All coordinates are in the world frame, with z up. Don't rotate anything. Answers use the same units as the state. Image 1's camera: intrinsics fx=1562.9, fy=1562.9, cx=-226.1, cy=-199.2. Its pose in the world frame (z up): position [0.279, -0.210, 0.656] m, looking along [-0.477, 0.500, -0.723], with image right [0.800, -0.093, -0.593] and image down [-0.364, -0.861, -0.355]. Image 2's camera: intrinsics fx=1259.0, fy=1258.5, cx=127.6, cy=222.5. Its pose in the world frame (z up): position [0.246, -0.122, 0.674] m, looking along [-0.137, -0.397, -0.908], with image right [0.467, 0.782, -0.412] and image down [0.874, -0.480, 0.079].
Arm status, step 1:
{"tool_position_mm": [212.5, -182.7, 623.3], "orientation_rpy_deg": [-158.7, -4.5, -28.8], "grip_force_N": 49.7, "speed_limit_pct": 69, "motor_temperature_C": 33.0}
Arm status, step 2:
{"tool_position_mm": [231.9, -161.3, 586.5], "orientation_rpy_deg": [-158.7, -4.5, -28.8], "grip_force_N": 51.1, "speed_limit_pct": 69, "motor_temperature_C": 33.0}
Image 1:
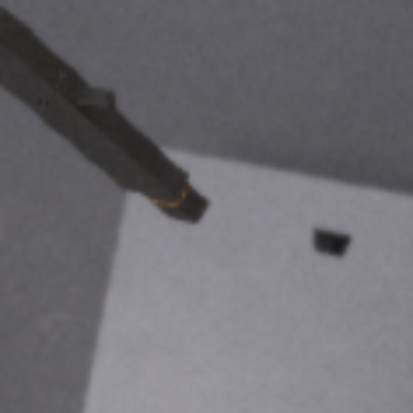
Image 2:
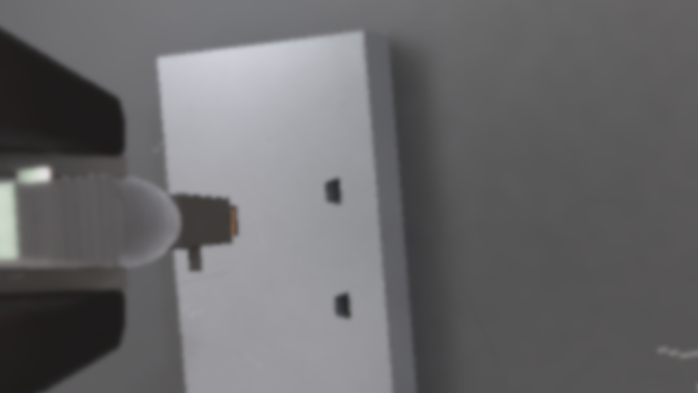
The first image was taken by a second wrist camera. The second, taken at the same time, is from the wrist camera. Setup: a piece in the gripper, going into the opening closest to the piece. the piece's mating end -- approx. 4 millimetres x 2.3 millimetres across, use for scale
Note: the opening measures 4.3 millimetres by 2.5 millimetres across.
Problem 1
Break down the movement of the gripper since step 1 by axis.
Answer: [19.4, 21.4, -36.8]
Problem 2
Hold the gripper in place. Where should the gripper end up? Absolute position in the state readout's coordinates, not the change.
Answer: [231.9, -161.3, 586.5]
